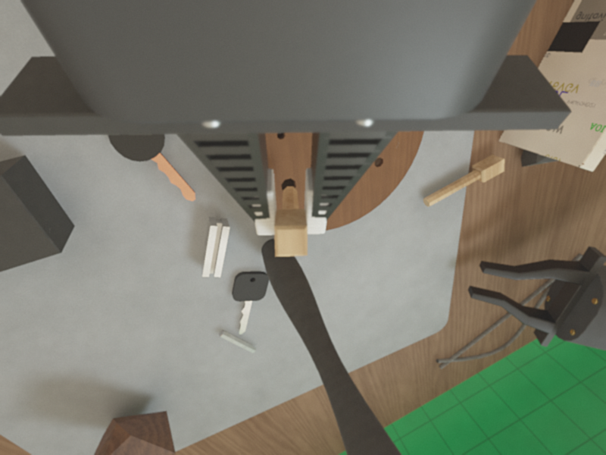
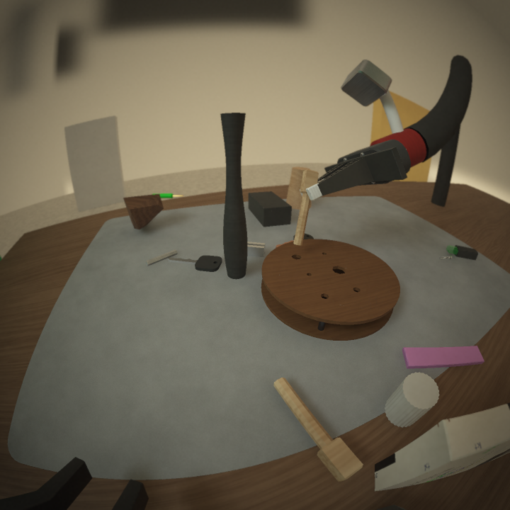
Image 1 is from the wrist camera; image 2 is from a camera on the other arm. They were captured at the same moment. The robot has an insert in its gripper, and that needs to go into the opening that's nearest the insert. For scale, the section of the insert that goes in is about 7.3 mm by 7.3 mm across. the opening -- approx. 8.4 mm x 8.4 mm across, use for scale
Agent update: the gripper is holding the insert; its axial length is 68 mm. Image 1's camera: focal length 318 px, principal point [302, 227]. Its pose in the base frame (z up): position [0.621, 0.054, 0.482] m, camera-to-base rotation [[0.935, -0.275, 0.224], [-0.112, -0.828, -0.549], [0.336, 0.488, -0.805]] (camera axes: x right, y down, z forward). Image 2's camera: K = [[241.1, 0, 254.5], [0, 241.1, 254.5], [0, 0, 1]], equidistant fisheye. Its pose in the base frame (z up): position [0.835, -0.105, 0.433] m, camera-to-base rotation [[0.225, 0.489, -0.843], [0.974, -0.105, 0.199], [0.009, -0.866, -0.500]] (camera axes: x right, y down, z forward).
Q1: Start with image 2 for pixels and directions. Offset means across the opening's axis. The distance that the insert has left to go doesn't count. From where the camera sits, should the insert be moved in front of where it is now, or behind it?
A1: in front

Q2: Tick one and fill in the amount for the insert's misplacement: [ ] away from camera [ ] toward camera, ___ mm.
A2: Away from camera, 2.8 mm

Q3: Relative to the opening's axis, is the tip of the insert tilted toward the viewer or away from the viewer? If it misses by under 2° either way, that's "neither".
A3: Toward

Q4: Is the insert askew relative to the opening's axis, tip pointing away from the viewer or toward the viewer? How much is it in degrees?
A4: Toward, 20°
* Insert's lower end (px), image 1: [290, 193]
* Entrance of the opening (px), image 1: [288, 185]
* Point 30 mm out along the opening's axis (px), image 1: [307, 209]
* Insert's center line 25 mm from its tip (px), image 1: [290, 206]
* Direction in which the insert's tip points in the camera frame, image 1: [-0.04, -0.34, 0.94]
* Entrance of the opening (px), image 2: [296, 256]
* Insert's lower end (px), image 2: [297, 244]
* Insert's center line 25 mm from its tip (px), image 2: [302, 217]
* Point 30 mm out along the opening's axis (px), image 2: [299, 226]
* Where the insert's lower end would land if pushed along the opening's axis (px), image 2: [296, 255]
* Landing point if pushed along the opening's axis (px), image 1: [284, 185]
